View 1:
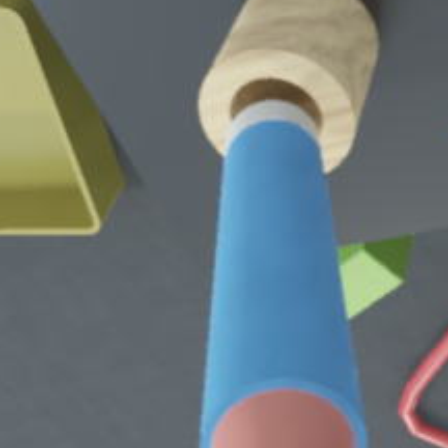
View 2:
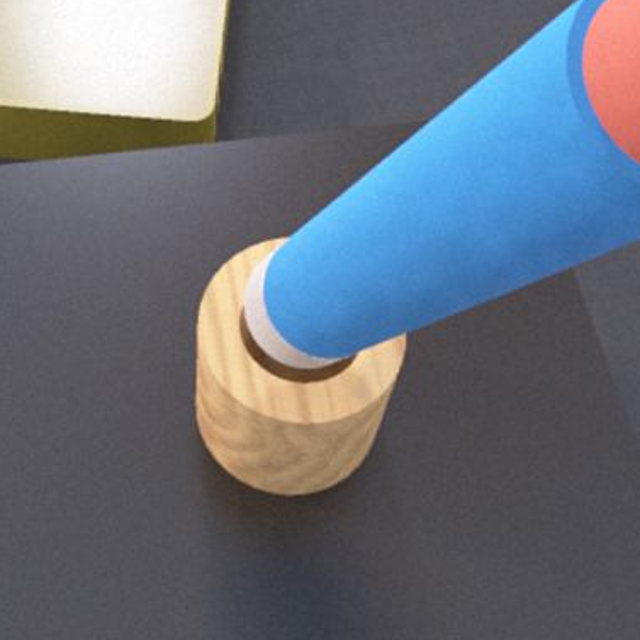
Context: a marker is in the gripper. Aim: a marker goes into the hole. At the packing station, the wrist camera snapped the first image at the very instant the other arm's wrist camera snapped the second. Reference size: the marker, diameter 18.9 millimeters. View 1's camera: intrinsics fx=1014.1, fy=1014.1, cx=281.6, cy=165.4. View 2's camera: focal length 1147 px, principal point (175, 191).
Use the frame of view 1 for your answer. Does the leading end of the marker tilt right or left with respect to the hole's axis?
Left
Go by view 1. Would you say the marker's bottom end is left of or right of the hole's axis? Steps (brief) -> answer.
Leading end at (273, 143), hole at (275, 118)
Gap along the axis ≈ 8.3 mm
Pushed straight in, it lands at (282, 120)
Its miss has a component of 6.6 px right
Scale that way ≈ 4.81 px/mm
Offset = 6.6 / 4.81 = 1.4 mm
Final answer: Right
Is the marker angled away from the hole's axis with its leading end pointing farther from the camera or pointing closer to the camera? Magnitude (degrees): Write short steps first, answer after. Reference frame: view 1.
Leading end at (273, 143)
50 mm back along its center line: (277, 257)
If it were straight, that would be at (202, 321)
The difference has a component of 71.4 px closer to the camera
At about 4.3 px/mm, that's 71.4 / 4.3 = 16.6 mm
Its back end leans asin(16.6 / 50) = 19° that way, so its leading end points farther from the camera
Final answer: Farther, 19°
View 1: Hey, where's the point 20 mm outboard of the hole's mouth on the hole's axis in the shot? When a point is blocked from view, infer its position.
(252, 176)
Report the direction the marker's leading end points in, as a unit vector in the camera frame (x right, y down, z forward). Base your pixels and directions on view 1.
[-0.02, -0.37, 0.93]
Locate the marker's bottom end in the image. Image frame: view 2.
(302, 307)
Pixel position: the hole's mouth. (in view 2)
(301, 325)
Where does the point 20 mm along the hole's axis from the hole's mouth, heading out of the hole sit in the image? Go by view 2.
(313, 262)
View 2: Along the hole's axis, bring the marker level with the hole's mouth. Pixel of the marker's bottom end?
(297, 332)
